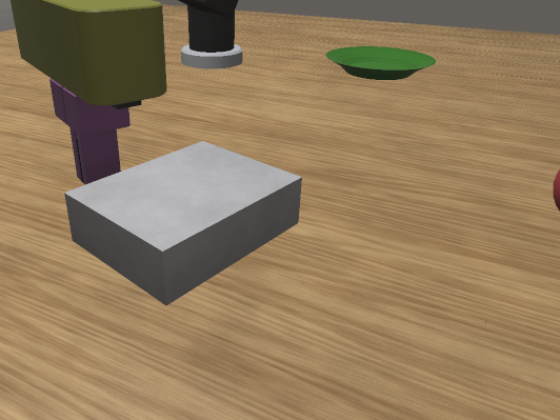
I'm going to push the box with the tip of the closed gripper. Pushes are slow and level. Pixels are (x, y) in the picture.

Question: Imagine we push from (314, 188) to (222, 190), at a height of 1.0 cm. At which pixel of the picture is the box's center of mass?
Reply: (187, 208)

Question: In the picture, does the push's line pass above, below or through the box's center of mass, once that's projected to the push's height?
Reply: Above it

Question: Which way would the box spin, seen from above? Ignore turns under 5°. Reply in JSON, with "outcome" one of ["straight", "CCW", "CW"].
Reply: {"outcome": "CCW"}
